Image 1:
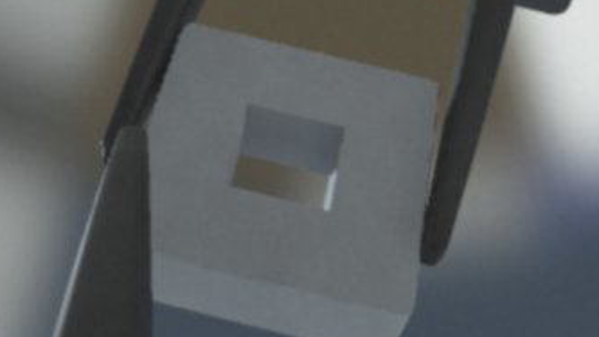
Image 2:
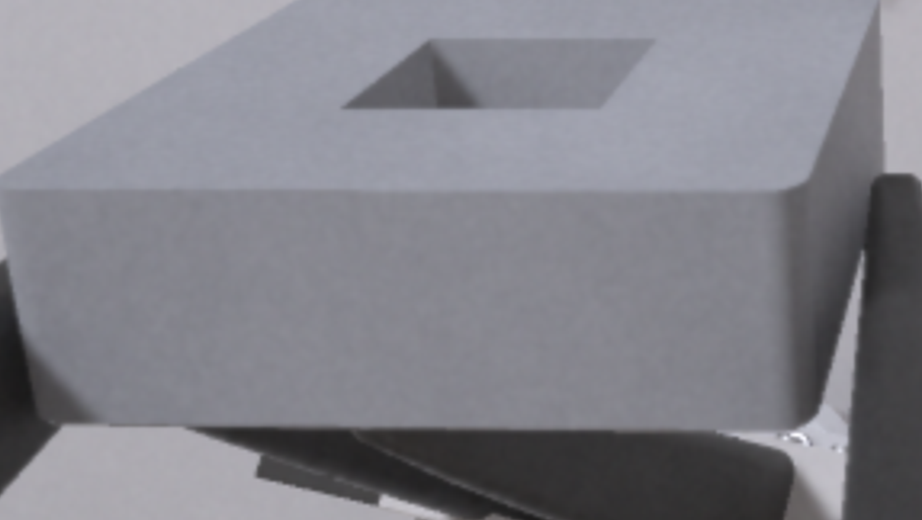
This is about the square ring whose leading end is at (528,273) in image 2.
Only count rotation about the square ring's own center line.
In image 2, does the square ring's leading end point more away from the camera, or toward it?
away
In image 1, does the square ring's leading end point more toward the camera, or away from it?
toward
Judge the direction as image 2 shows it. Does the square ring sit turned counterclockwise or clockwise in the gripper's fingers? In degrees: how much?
clockwise, 4°
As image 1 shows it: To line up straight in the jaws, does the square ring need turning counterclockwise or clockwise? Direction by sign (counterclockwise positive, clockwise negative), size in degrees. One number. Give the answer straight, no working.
-4
